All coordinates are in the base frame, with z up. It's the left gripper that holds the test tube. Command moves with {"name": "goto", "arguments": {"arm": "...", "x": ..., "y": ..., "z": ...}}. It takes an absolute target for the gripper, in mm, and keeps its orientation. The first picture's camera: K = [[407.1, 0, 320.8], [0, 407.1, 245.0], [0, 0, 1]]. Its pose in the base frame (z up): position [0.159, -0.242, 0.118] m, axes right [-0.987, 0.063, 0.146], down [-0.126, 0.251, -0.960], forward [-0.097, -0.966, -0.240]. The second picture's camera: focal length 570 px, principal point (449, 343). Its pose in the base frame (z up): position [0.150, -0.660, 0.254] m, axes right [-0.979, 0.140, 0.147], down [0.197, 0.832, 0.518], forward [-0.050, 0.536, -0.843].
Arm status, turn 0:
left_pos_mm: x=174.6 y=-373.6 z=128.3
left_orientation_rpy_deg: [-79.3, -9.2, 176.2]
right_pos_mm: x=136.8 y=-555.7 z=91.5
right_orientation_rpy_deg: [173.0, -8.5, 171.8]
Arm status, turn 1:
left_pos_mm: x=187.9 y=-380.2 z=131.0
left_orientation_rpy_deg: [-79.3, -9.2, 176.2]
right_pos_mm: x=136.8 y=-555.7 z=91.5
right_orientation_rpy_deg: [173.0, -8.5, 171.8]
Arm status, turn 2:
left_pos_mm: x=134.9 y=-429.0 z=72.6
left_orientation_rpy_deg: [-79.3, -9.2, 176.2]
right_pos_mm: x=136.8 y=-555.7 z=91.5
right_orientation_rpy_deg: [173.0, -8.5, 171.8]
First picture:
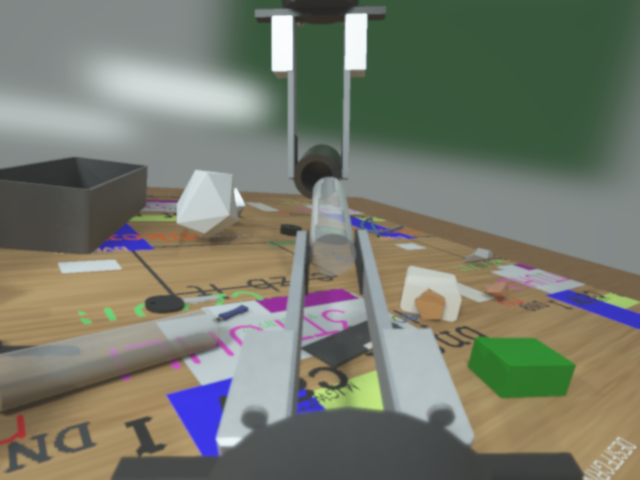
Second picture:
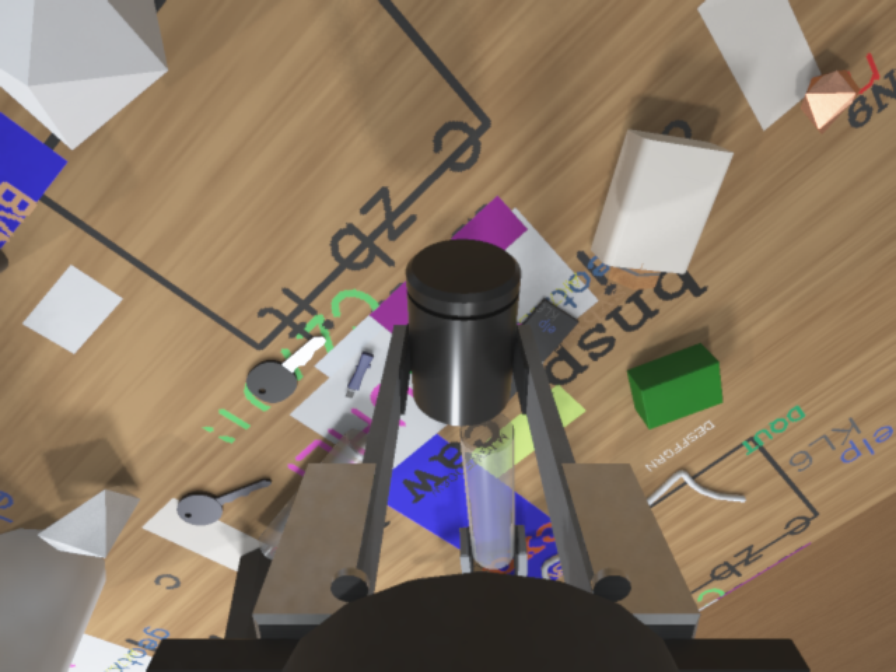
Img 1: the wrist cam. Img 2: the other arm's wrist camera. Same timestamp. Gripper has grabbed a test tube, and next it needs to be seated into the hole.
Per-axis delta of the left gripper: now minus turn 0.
x=-39.7 y=-55.4 z=-55.7
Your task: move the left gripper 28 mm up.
{"name": "goto", "arguments": {"arm": "left", "x": 134.9, "y": -429.0, "z": 100.6}}
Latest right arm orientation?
[173.0, -8.5, 171.8]
